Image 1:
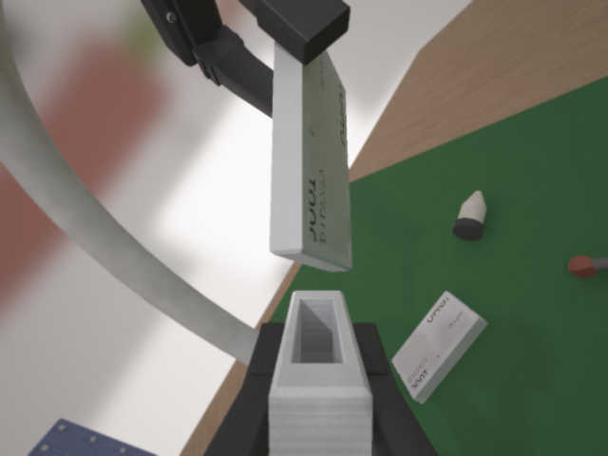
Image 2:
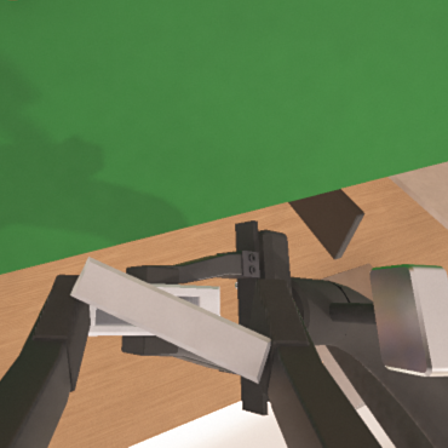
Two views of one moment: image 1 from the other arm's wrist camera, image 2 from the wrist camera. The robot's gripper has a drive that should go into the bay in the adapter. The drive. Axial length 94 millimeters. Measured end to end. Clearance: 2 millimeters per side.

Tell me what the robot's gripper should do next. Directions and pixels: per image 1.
Tilt the drive's back end 20.2° towards the camera, pivoting on its tip. Twist it 22.0° counterclockwise, as seen from its back end. Move the drive 1.7 mm away from the camera. Then push it straight in.

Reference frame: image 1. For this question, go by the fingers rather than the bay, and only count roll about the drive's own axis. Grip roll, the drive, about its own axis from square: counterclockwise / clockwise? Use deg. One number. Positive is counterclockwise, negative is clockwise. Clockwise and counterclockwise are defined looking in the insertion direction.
-22.0

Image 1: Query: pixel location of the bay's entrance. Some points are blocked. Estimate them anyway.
[317, 322]

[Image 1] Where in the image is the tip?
[318, 264]

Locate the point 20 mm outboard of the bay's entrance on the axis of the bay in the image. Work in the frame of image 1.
[317, 271]

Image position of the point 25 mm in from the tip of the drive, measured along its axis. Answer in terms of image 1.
[317, 200]

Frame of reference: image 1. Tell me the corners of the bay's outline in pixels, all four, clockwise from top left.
[301, 297], [332, 297], [343, 362], [292, 362]

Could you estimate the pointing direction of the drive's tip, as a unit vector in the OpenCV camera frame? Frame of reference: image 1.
[0.01, 0.97, -0.24]

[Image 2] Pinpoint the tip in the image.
[168, 310]

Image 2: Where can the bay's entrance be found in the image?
[150, 310]

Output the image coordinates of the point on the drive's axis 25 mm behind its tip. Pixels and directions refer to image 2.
[168, 311]

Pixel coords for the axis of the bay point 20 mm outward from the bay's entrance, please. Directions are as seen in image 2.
[162, 310]

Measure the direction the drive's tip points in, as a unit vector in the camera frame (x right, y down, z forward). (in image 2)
[-0.01, 0.34, 0.94]

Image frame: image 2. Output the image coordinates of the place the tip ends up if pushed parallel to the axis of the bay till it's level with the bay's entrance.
[153, 309]

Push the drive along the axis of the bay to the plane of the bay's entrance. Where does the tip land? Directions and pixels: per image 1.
[318, 324]

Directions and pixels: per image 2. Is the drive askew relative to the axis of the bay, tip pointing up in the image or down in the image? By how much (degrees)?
1.1° up

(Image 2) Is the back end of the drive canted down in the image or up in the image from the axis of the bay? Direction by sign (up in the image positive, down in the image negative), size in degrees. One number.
-1.1
